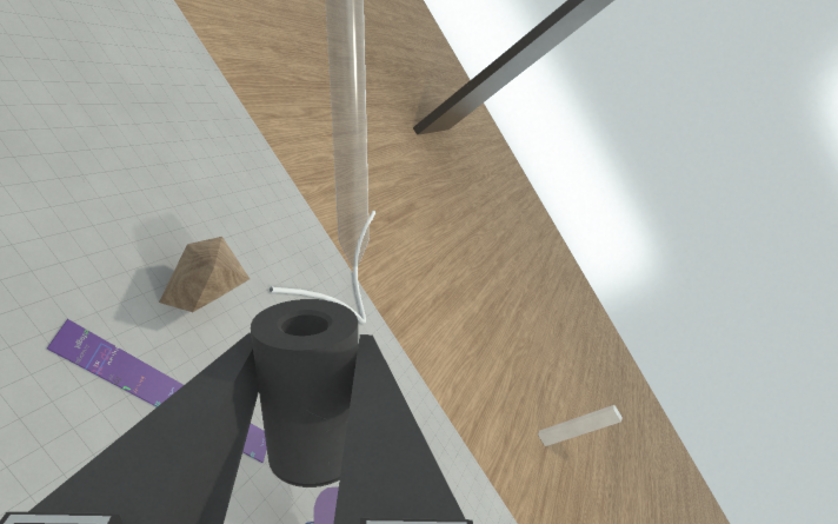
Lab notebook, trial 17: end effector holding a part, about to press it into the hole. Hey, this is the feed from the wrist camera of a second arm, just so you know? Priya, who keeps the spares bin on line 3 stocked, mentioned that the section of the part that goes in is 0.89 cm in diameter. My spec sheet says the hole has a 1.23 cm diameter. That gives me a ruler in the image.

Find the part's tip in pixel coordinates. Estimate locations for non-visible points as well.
(354, 265)
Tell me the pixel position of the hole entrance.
(304, 322)
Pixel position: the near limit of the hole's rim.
(304, 333)
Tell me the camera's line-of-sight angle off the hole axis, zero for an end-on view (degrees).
62°
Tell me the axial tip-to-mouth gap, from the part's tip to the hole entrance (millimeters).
6.1 mm
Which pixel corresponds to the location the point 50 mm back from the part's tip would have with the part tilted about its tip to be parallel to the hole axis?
(352, 75)
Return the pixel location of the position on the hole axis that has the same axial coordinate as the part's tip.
(303, 301)
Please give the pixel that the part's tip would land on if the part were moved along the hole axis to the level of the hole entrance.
(355, 284)
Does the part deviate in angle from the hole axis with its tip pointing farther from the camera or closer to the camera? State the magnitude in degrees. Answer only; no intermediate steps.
closer, 1°
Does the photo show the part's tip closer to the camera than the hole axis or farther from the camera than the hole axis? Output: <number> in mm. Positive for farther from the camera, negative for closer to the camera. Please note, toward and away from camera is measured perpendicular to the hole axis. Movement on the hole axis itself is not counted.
22.9
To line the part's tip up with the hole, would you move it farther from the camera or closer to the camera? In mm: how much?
closer, 22.9 mm
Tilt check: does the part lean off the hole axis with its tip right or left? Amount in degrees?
right, 1°
